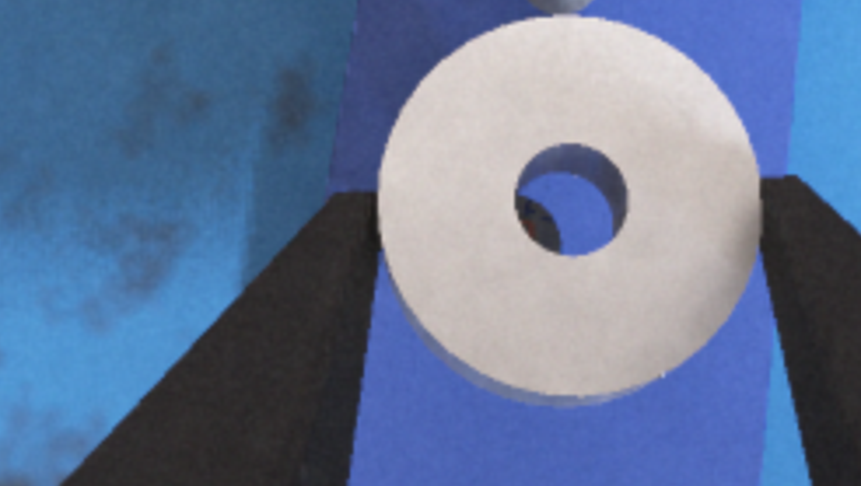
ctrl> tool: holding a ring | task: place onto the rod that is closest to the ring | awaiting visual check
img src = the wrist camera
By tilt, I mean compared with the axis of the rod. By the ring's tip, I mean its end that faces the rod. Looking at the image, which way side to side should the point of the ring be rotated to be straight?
Right
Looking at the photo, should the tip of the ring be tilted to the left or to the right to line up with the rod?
To the right.
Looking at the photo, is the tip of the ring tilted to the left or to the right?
To the left.
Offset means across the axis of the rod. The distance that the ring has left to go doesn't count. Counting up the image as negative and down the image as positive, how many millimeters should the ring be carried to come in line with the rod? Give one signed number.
+1.1 mm
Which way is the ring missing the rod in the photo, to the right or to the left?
It's missing it to the right.
